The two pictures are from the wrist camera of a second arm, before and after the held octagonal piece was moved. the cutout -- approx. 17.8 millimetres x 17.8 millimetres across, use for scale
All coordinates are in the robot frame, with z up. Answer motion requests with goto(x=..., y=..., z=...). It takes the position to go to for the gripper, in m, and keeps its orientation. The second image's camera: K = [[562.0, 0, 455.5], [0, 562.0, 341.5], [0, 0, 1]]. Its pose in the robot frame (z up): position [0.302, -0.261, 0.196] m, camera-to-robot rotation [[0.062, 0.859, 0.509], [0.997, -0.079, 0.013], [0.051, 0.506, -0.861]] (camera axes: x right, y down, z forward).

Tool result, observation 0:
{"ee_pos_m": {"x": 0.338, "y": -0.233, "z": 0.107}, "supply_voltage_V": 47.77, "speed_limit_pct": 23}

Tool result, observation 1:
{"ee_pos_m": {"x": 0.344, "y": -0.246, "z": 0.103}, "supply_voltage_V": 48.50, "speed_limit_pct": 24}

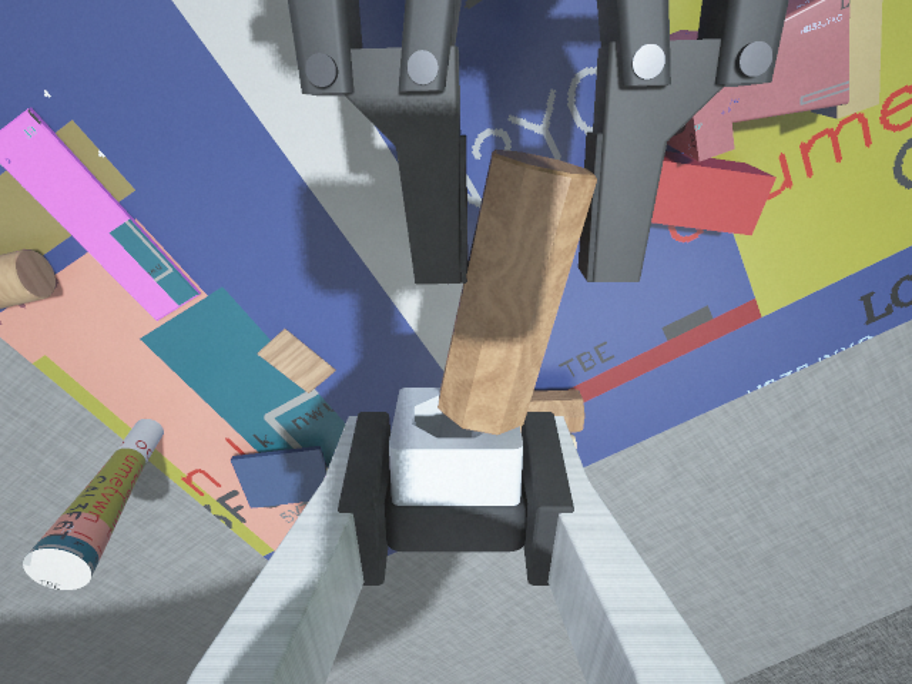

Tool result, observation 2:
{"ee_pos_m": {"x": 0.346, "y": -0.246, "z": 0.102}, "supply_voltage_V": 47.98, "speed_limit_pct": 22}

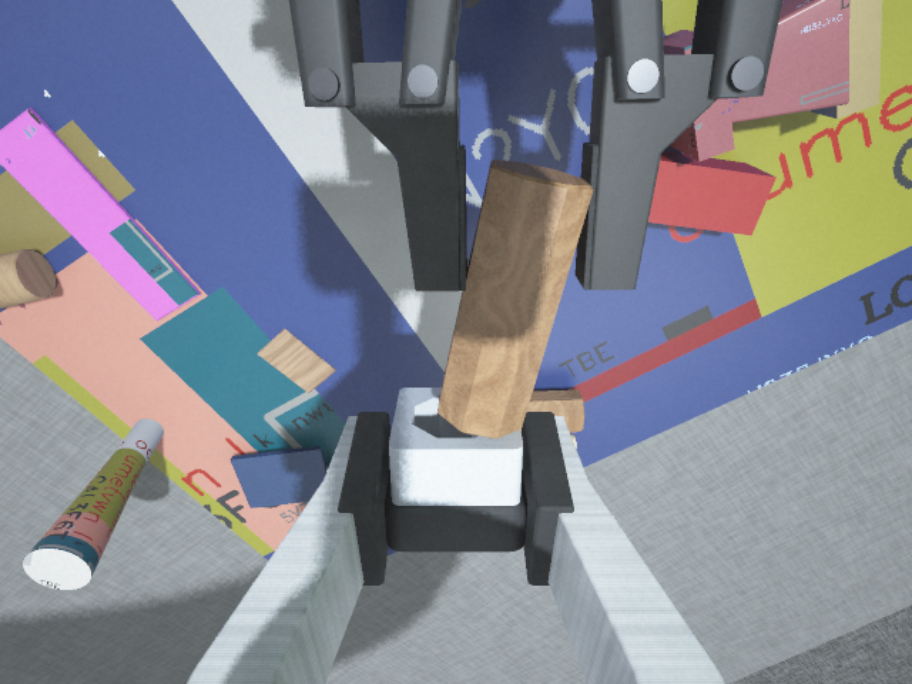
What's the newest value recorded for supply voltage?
47.98 V
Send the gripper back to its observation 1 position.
goto(x=0.344, y=-0.246, z=0.103)
